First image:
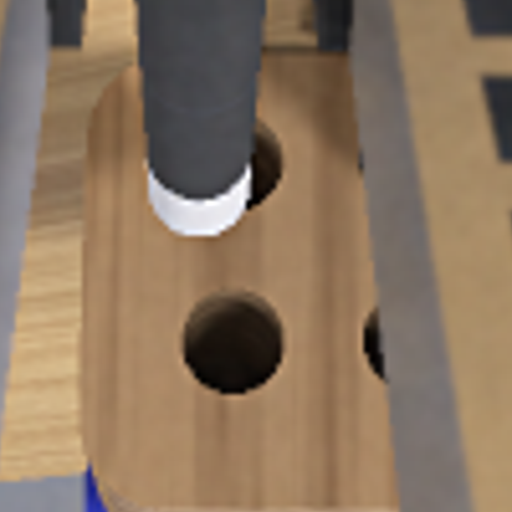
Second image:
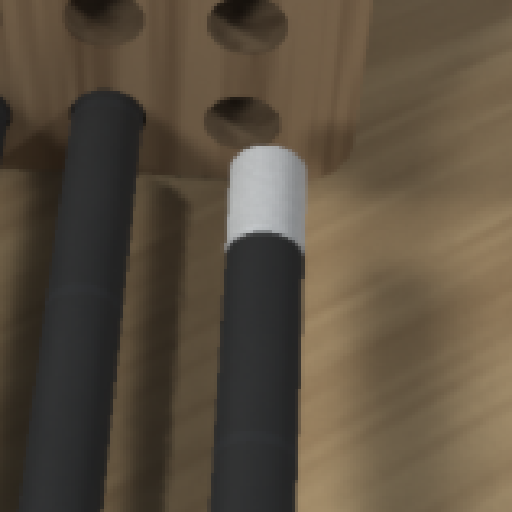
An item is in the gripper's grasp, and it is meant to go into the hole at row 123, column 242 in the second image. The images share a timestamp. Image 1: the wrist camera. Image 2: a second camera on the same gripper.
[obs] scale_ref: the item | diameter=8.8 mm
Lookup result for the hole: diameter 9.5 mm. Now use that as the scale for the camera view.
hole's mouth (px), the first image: x=233, y=161
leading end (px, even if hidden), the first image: x=198, y=189
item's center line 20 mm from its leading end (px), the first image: x=199, y=133
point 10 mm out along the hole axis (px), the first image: x=235, y=135
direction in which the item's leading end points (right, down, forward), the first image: [-0.04, 0.42, 0.91]
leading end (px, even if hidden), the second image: x=268, y=165
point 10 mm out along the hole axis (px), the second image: x=239, y=178
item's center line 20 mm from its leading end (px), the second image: x=263, y=290
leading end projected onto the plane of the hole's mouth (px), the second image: x=271, y=93
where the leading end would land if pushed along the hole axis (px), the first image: x=198, y=220
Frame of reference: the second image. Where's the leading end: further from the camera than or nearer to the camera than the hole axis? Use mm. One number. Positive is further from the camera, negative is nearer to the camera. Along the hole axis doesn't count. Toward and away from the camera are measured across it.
-6
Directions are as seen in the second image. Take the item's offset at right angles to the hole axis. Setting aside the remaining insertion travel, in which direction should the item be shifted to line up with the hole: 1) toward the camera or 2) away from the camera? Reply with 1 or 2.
2
